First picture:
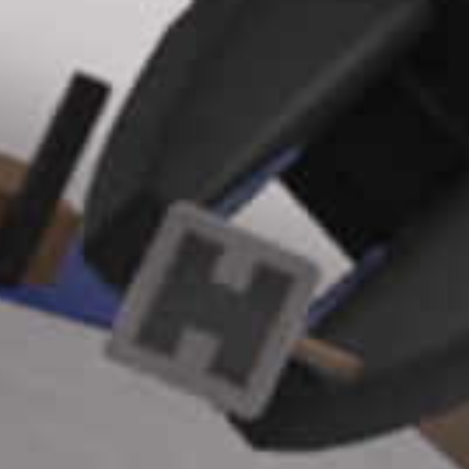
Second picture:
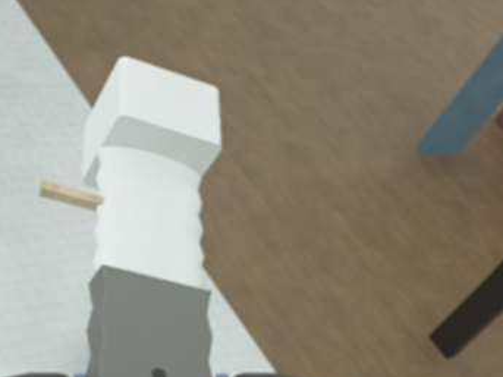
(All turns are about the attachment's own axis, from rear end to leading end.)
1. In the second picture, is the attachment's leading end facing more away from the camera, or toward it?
away

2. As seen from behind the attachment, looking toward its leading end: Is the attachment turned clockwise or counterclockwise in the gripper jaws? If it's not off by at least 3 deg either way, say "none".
clockwise

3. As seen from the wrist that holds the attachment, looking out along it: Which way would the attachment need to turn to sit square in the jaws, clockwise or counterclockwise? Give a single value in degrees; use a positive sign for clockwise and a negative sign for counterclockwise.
-24

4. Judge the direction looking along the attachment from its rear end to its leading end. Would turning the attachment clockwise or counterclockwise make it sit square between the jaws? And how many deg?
24 deg counterclockwise

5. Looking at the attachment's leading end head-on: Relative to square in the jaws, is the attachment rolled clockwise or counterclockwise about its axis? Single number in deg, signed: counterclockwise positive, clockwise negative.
+24
